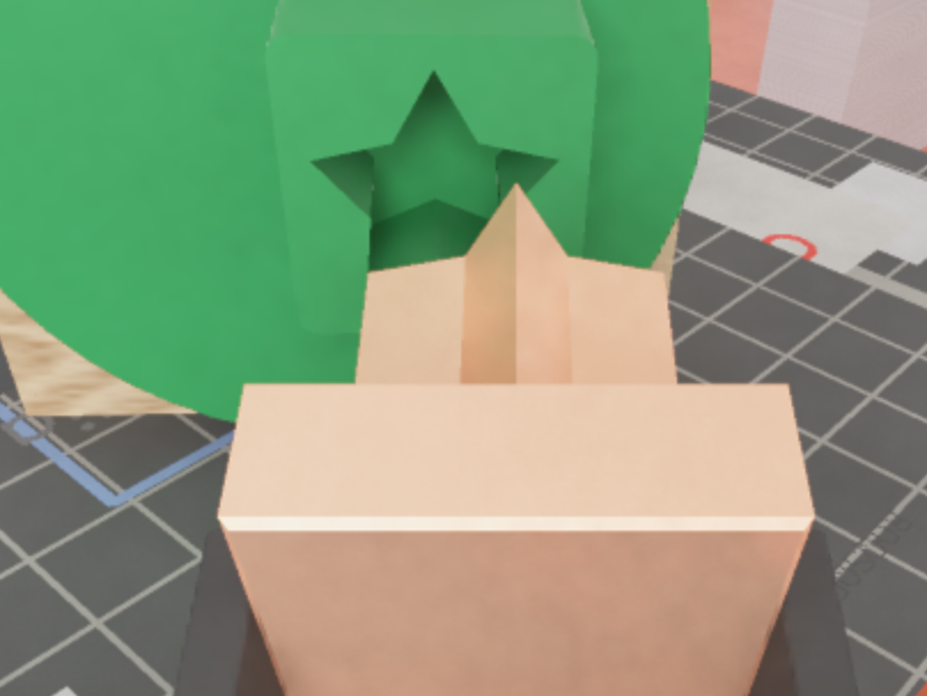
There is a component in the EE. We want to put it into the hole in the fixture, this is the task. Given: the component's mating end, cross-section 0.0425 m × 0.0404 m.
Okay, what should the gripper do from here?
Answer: Tilt the component's rear end 5 degrees right and 10 degrees towards the camera, pivoting on its leading end. Turn it 2 degrees clockwise, as seen from its rear end. Move the component 11.5 mm left and 2.9 mm away from the camera. Then slide it straight in.
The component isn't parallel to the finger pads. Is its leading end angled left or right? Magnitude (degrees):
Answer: 0 degrees
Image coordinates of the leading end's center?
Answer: (516, 304)
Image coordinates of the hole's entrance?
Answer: (436, 198)
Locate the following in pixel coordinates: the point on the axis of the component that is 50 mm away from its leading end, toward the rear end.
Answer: (516, 586)
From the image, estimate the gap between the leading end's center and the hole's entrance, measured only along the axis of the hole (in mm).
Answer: 41.4 mm
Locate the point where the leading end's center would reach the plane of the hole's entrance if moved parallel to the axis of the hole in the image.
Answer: (499, 178)
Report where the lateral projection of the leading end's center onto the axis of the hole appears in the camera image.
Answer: (441, 326)
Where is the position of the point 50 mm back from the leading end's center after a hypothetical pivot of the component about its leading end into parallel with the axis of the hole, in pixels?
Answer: (547, 537)
